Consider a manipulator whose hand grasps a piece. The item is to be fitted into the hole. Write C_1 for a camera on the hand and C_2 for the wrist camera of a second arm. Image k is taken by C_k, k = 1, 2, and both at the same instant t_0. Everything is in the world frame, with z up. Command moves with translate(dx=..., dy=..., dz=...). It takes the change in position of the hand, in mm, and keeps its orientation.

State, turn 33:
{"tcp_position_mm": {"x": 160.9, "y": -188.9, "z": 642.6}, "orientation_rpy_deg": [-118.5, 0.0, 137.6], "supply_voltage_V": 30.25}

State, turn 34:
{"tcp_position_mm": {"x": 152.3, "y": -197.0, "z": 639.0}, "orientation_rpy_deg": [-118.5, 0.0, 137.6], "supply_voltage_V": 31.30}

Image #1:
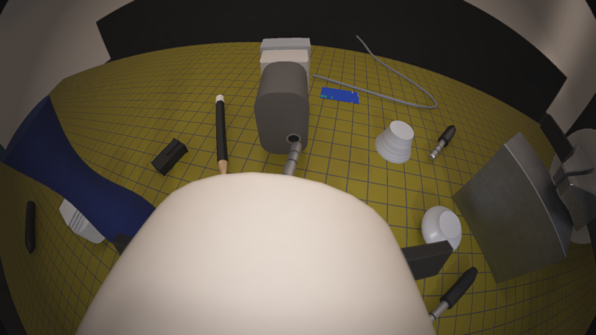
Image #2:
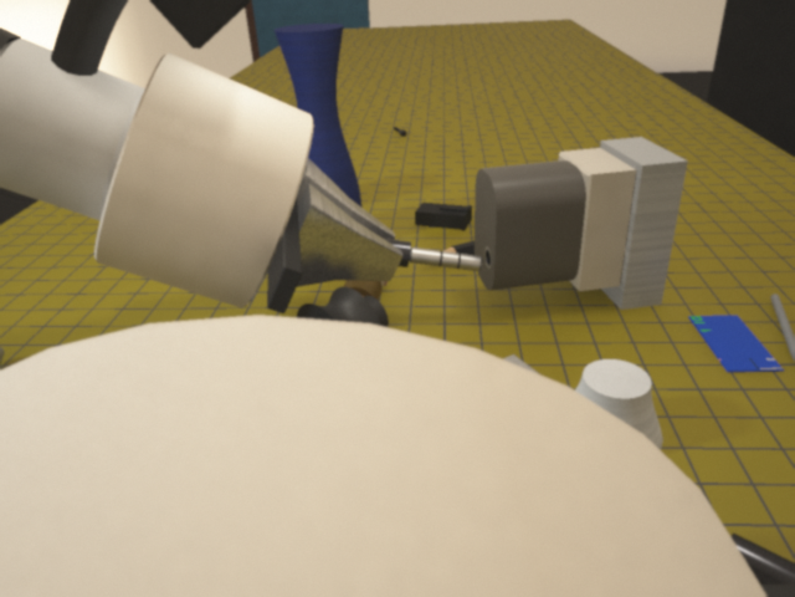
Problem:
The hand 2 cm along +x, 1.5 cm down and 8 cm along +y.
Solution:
translate(dx=20.0, dy=80.0, dz=-15.0)

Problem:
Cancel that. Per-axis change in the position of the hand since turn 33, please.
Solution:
{"x": -8.6, "y": -8.1, "z": -3.6}
